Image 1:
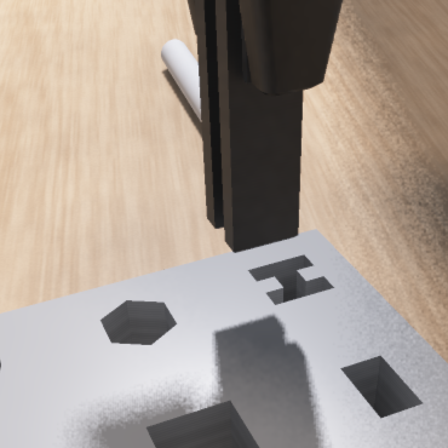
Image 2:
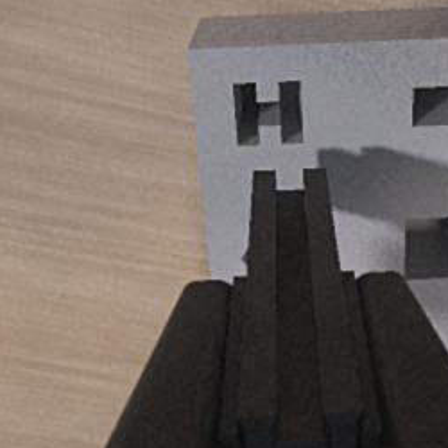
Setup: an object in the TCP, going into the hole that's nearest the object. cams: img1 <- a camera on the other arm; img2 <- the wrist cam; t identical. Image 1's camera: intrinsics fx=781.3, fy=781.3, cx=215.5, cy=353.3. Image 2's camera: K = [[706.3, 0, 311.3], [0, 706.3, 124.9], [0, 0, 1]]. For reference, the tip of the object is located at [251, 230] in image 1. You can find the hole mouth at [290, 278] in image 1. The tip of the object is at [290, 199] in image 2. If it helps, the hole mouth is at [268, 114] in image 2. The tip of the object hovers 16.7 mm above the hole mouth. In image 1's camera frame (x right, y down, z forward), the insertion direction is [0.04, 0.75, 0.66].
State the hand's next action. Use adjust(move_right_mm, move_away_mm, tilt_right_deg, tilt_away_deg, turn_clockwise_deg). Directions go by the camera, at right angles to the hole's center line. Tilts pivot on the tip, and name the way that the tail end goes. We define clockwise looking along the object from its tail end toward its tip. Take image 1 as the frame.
adjust(7.7, 7.6, 0, 0, 0)
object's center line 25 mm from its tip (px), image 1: [250, 101]
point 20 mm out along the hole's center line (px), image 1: [292, 193]
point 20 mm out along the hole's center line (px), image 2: [268, 156]
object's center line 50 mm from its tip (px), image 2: [299, 404]
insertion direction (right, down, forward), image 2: [-0.05, -0.38, 0.92]
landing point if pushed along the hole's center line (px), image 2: [288, 159]
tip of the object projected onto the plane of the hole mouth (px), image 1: [252, 301]
